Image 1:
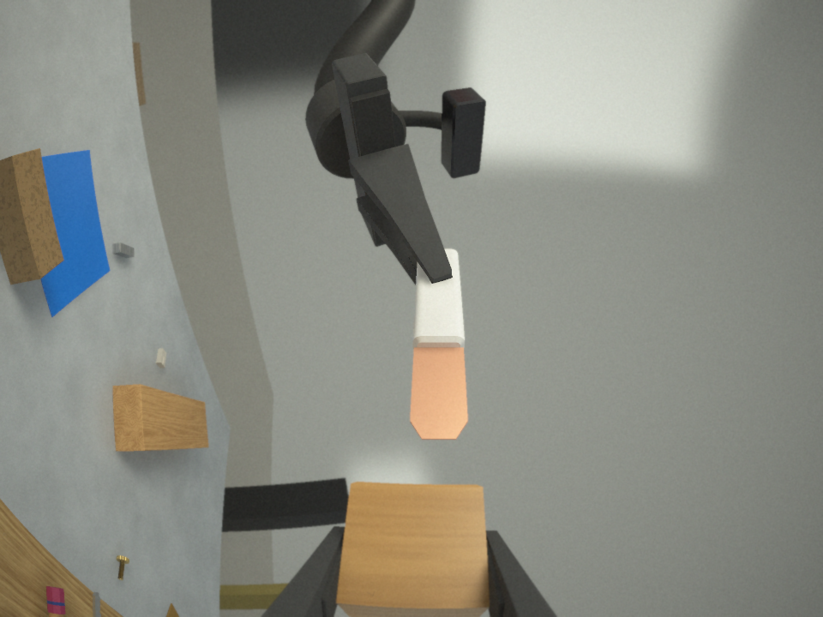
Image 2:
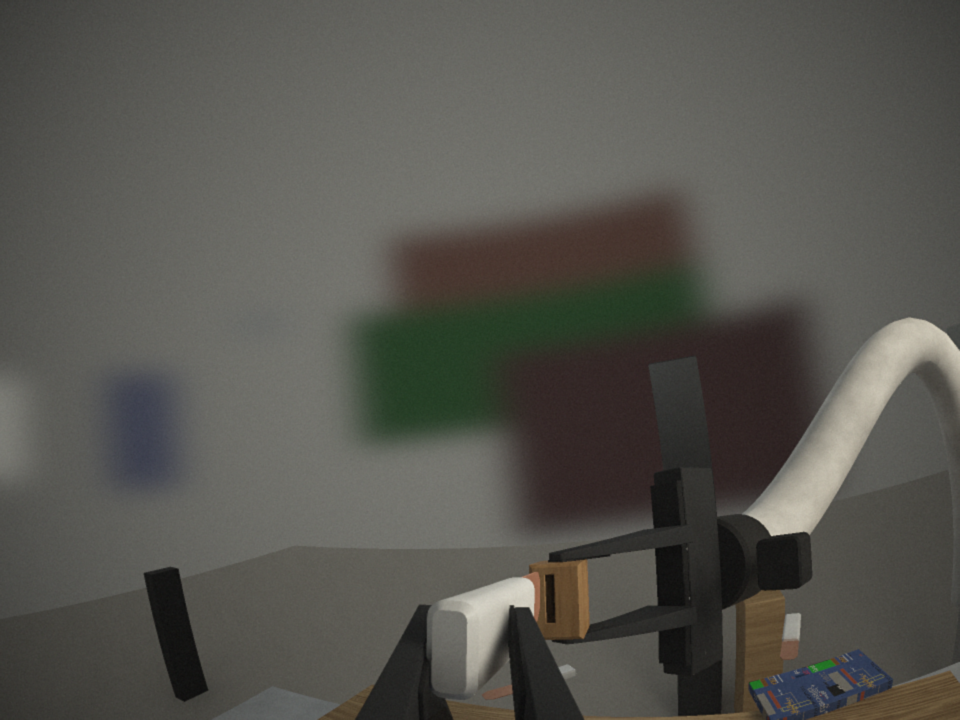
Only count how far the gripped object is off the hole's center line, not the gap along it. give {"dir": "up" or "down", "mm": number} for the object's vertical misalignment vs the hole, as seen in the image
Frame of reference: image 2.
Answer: {"dir": "up", "mm": 5.8}

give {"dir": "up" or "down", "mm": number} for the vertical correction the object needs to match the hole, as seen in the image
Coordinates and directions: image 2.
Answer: {"dir": "down", "mm": 5.8}

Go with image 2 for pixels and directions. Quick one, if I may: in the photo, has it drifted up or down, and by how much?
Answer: Up, 5.8 mm

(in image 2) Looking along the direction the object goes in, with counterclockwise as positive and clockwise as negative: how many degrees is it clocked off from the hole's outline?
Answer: -2°

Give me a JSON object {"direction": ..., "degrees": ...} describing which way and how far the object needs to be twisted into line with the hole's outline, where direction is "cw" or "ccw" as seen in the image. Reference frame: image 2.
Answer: {"direction": "ccw", "degrees": 2}

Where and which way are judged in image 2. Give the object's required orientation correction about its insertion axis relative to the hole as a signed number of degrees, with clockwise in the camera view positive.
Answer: -2°
